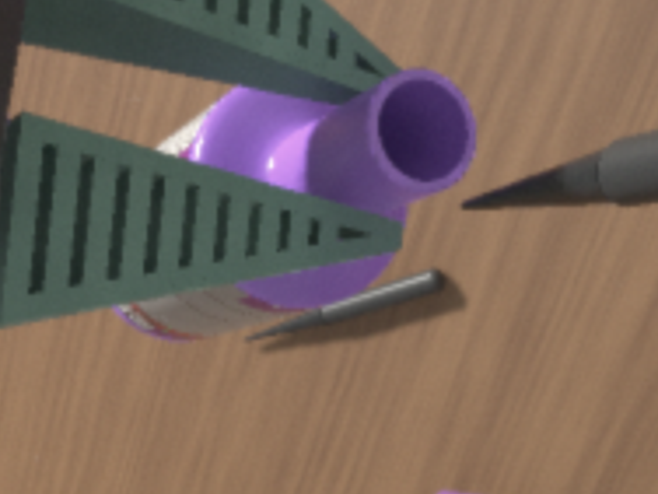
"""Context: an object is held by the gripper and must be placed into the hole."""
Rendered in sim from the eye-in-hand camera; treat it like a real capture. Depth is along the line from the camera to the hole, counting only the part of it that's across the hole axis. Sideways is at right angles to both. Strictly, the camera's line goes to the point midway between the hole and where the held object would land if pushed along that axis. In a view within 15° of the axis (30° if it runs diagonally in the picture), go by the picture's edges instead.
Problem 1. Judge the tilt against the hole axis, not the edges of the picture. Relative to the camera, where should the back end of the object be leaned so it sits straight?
Away from the camera
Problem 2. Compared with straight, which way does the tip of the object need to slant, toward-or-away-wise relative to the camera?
Toward the camera
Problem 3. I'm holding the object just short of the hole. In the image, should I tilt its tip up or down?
Down
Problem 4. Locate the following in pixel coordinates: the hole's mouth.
x=423, y=130
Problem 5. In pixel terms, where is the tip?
x=464, y=205
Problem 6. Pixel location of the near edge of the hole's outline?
x=381, y=147
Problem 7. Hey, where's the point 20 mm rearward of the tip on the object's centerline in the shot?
x=540, y=190
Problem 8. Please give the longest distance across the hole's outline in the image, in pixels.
104
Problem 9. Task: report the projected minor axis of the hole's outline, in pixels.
89
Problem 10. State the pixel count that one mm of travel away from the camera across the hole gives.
6.2
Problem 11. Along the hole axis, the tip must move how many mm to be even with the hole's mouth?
6.0 mm
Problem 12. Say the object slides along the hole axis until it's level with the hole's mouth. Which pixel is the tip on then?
x=443, y=213
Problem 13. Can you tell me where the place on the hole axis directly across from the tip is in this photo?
x=443, y=120
